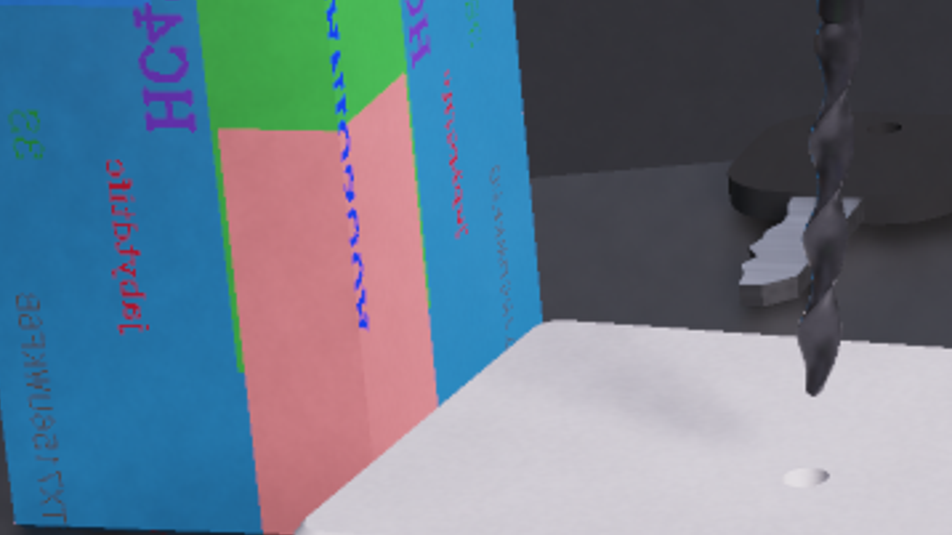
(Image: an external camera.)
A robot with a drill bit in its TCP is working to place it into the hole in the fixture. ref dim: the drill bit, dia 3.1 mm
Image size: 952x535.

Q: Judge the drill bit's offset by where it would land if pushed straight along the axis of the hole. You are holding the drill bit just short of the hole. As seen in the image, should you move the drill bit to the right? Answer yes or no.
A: No
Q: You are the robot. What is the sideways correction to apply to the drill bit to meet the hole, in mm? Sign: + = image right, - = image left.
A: -1 mm
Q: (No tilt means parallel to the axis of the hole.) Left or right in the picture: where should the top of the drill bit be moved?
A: Left
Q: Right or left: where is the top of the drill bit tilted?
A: right
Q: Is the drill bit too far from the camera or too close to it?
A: Too close to the camera, by 2 mm.
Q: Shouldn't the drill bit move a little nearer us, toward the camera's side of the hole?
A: No
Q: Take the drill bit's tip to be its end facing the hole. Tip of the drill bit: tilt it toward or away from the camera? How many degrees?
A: Toward, 14°
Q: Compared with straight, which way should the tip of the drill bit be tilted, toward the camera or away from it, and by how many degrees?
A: Toward the camera, 14°
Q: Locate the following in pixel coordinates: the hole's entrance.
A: (805, 477)
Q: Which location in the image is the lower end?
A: (815, 383)
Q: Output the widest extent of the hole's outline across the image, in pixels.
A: 48 px
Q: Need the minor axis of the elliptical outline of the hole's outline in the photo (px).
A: 18 px
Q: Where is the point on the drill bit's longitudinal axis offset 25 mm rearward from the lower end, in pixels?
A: (835, 77)
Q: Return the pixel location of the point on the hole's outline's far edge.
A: (804, 468)
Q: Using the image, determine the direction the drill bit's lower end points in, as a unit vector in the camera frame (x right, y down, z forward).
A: [-0.10, 0.87, 0.49]
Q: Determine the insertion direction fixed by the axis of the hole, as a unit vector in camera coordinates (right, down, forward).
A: [0.04, 0.96, 0.29]
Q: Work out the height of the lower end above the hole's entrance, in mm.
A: 8 mm
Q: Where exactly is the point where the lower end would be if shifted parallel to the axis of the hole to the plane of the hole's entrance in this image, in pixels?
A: (823, 485)
